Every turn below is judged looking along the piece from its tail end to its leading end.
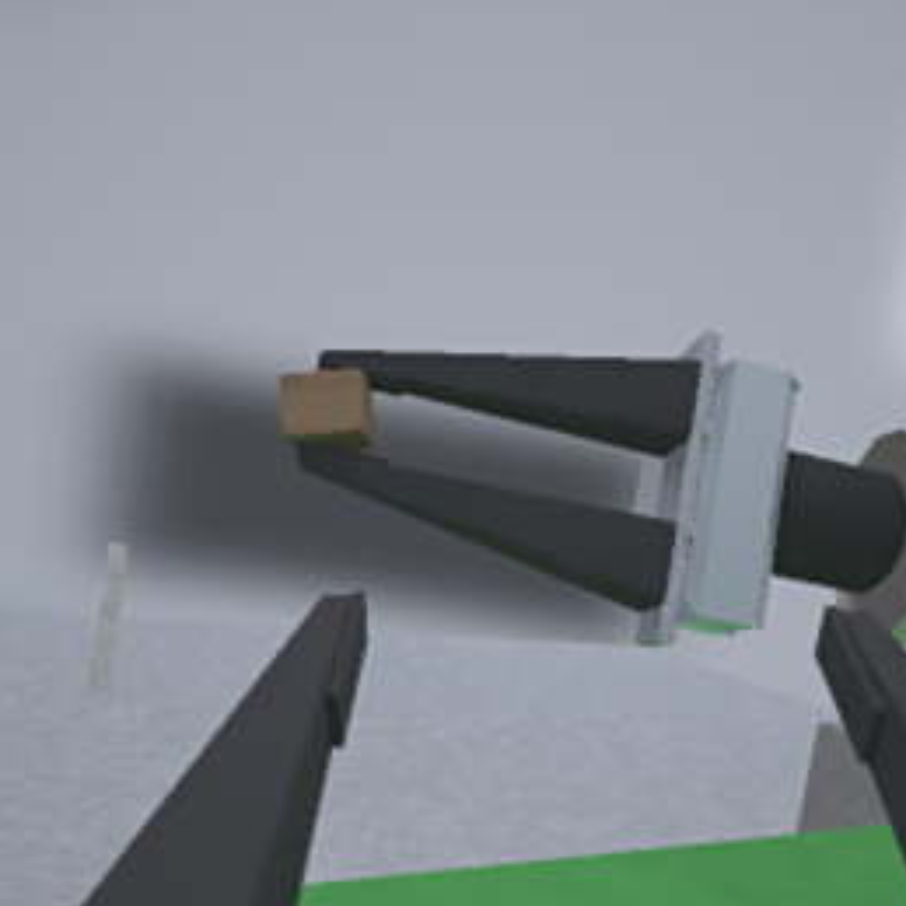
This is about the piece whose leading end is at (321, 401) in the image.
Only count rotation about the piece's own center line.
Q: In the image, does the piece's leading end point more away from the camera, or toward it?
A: toward

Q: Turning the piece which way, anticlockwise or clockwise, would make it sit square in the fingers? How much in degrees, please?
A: anticlockwise, 14°
